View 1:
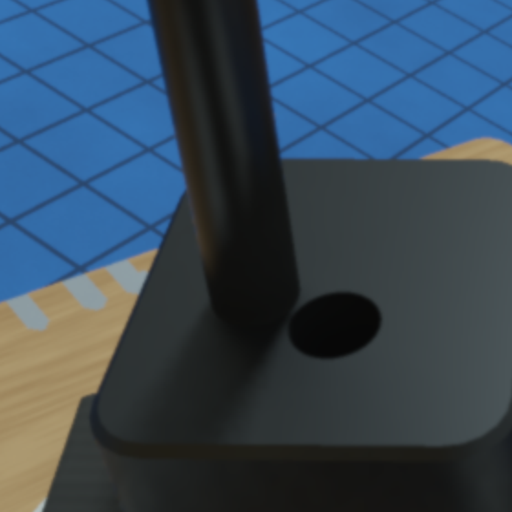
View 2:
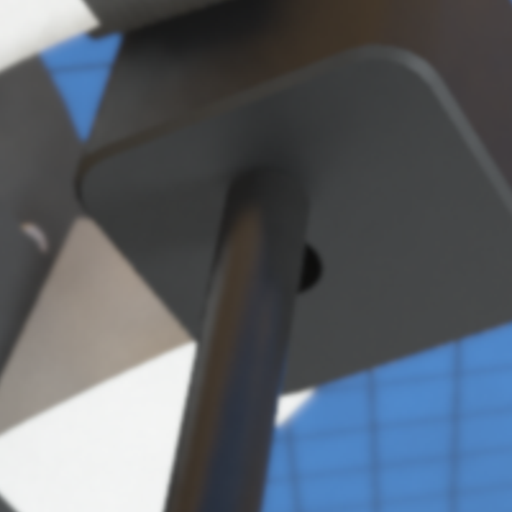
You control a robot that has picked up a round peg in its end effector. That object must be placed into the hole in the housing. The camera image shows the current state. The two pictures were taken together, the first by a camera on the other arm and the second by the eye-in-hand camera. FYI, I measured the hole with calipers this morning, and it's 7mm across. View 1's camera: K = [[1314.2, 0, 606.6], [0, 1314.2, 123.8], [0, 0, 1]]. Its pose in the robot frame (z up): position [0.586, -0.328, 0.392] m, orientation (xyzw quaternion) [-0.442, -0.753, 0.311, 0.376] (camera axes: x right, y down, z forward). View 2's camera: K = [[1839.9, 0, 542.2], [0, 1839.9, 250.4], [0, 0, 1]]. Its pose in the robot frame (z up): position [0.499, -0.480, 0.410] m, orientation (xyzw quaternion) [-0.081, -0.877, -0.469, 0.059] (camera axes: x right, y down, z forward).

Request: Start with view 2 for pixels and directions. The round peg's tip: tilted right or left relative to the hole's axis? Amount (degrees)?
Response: 1° left
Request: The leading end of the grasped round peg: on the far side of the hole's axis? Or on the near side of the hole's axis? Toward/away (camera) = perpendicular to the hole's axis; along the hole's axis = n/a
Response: near side
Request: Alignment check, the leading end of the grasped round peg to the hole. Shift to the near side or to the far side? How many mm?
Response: 6.9 mm to the far side
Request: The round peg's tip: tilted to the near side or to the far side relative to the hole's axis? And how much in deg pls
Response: 3° to the near side
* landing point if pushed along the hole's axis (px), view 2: [268, 198]
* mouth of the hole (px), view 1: [335, 324]
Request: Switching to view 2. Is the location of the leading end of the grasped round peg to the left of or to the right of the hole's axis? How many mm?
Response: 2.0 mm left
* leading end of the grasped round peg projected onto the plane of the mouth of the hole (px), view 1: [256, 297]
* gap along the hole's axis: 0.4 mm
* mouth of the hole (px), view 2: [281, 265]
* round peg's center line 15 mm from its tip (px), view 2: [243, 340]
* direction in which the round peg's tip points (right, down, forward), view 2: [0.02, -0.71, 0.70]
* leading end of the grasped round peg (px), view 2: [268, 201]
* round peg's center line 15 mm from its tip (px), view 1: [228, 144]
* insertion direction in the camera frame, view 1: [0.01, 0.80, 0.61]
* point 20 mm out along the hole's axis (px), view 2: [247, 444]
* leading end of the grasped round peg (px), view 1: [255, 293]
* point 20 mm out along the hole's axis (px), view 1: [293, 112]
